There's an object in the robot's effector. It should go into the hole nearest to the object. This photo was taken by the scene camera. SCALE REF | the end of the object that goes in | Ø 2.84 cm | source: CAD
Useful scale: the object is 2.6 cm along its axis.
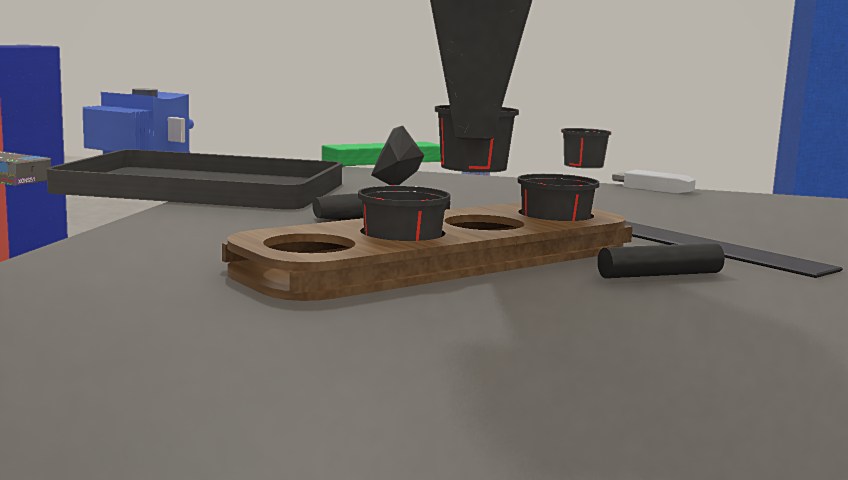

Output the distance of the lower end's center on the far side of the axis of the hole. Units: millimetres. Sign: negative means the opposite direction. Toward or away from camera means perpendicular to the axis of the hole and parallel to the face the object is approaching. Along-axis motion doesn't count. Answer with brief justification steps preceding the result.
Lower end at (473, 167), hole at (484, 222)
Gap along the axis ≈ 20.4 mm
Pushed straight in, it lands at (471, 214)
Its miss has a component of 7.2 px further from the camera
Scale that way ≈ 0.44 px/mm
Offset = 7.2 / 0.44 = 16.4 mm
Final answer: 16.4
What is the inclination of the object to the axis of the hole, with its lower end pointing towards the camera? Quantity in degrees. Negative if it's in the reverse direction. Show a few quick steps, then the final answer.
If it were straight, the object would be seen about 82° from end-on
It's seen about 82° from end-on
Its top leans 82 - 82 = 0°
Final answer: 0
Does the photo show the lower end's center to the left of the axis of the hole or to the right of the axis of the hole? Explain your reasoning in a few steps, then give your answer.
Lower end at (473, 167), hole at (484, 222)
Gap along the axis ≈ 20.4 mm
Pushed straight in, it lands at (471, 214)
Its miss has a component of 13.1 px to the left
Scale that way ≈ 2.34 px/mm
Offset = 13.1 / 2.34 = 5.6 mm
Final answer: left
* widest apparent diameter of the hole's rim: 80 px
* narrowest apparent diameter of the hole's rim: 15 px
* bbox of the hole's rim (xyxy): [444, 214, 524, 230]
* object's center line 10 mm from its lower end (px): (475, 144)
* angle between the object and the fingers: 0 degrees
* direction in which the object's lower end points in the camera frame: [-0.04, 0.98, 0.21]
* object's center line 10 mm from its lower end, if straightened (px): (475, 144)
